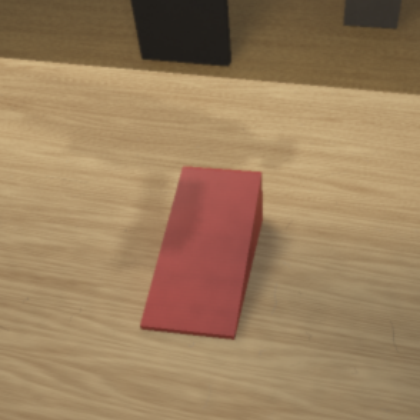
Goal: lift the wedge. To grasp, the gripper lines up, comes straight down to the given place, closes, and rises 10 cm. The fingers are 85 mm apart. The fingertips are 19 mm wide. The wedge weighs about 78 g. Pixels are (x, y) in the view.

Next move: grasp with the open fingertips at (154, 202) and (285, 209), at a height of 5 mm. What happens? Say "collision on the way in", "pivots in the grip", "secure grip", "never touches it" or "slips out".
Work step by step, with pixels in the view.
Way in: clear.
The fingers overlap it by 31 mm from their tips.
Width at the pads: 47 mm
Once gripped, the pads press on it head-on.
Weight: about 78 g
Center of mass: (212, 235), 32 mm horizontally from the middle of where it's gripped
The pads can hold that.
Answer: secure grip
